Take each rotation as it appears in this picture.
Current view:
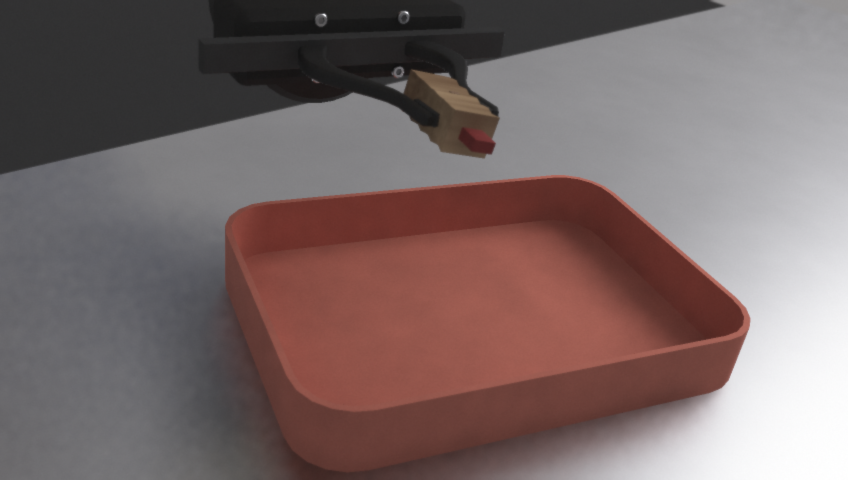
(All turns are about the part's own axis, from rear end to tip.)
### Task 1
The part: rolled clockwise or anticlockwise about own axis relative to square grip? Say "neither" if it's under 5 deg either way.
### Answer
clockwise
